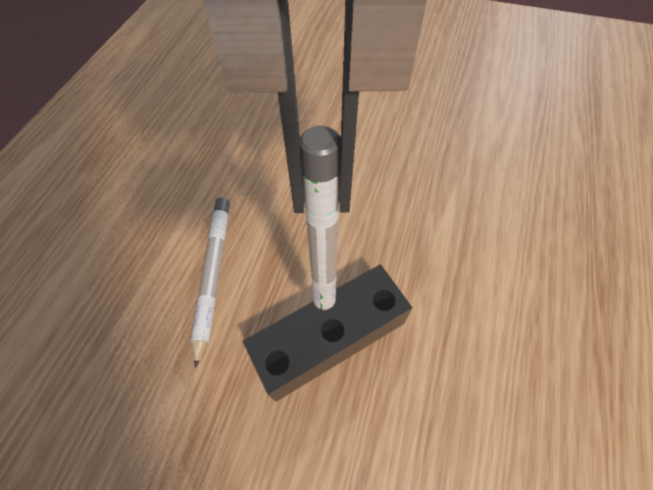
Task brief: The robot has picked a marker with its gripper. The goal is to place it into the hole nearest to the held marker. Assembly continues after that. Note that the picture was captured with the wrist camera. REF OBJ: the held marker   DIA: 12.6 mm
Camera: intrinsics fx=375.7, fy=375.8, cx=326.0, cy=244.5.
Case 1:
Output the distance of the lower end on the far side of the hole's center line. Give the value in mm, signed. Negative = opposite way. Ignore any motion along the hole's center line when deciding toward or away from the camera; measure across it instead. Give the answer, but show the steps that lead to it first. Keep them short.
Lower end at (324, 310), hole at (332, 330)
Gap along the axis ≈ 13.0 mm
Pushed straight in, it lands at (325, 316)
Its miss has a component of 13.7 px farther from the camera
Scale that way ≈ 1.53 px/mm
Offset = 13.7 / 1.53 = 9.0 mm
Answer: +9.0
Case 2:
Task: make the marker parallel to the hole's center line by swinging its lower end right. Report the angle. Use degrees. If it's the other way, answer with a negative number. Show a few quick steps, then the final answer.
Lower end at (324, 310)
50 mm back along its center line: (323, 273)
If it were straight, that would be at (321, 277)
The difference has a component of 2.1 px right
At about 2.0 px/mm, that's 2.1 / 2.0 = 1.0 mm
Its back end leans asin(1.0 / 50) = 1° that way, so its lower end points left
Answer: +1
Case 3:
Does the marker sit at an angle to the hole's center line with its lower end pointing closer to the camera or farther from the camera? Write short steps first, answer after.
If it were straight, the marker would be seen about 19° from end-on
It's seen about 21° from end-on
Its back end leans 21 - 19 = 2° farther from the camera, so its lower end points closer to the camera
Answer: Closer
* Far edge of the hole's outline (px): (331, 318)
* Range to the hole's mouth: 24.4 cm
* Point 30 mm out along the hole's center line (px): (332, 315)
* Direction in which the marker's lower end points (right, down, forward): [0.01, 0.52, 0.86]
